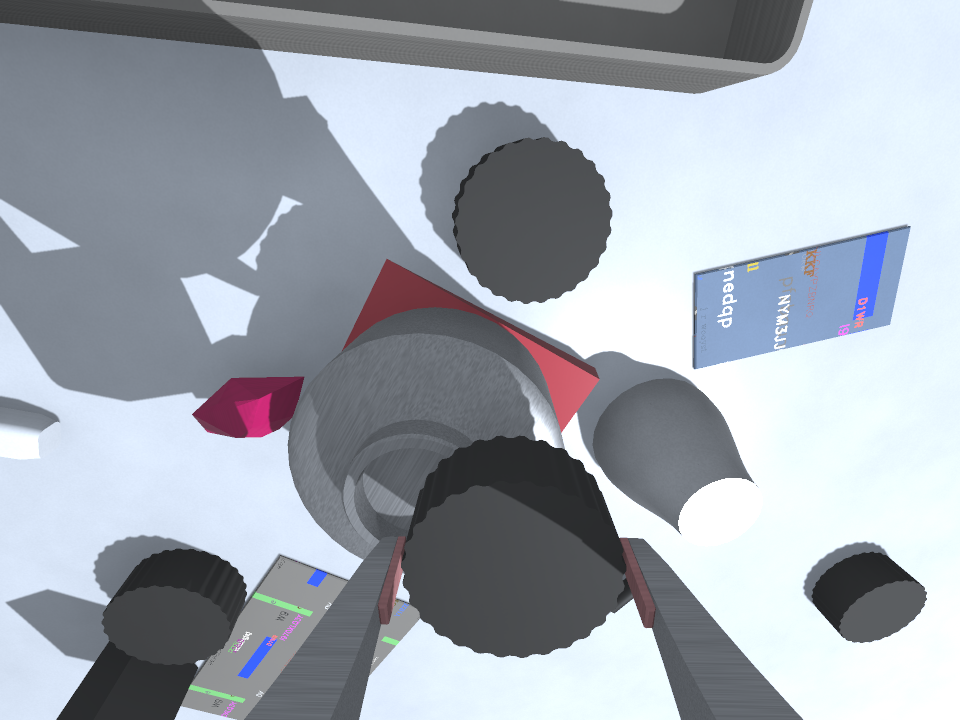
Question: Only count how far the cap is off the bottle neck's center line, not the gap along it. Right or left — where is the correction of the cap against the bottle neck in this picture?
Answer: Left

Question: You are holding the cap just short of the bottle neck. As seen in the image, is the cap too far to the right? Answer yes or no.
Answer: Yes

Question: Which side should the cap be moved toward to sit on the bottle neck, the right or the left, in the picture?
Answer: left

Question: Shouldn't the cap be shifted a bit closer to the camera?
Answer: No

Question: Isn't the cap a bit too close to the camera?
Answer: Yes

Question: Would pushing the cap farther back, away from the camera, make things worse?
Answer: No
